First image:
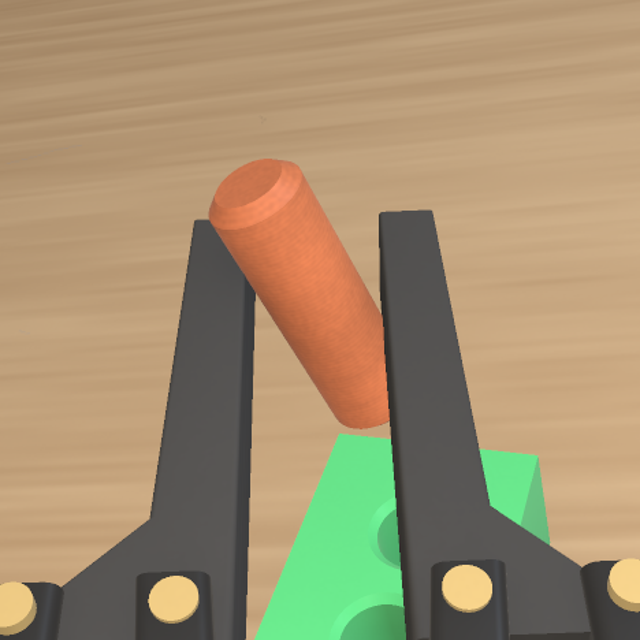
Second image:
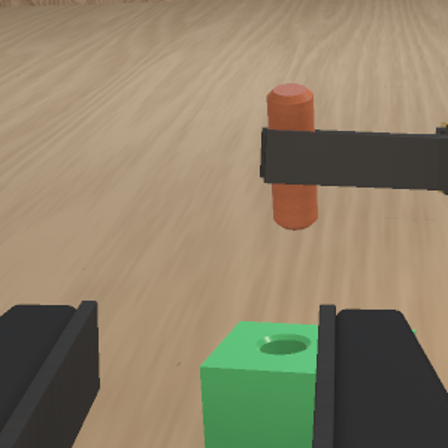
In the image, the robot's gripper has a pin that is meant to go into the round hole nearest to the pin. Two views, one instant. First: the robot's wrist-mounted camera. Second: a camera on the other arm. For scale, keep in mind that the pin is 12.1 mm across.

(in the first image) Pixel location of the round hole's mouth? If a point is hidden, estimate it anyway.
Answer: x=416, y=529
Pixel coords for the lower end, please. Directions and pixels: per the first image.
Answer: x=379, y=402
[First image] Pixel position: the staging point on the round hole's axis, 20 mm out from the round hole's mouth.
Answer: x=394, y=445
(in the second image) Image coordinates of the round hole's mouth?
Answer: x=283, y=344
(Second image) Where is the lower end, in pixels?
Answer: x=296, y=222
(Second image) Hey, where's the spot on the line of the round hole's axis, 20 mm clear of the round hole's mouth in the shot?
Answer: x=279, y=275
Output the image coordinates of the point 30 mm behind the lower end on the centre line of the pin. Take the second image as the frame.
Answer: x=291, y=121
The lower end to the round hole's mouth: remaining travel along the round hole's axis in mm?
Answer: 34 mm
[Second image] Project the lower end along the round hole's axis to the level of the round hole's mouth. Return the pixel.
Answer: x=301, y=342
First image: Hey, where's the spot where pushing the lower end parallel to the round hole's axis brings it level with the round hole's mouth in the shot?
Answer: x=419, y=555
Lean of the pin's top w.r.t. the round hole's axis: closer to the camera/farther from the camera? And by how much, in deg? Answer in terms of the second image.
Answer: closer, 12°
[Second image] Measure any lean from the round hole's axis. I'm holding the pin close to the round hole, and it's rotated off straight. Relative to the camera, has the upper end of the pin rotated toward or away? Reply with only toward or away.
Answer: toward
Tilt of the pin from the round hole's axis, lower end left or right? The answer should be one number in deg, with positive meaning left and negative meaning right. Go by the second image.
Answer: 0
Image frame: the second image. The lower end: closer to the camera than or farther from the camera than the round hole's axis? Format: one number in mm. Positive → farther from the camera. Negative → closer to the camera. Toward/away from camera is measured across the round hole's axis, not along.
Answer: 0
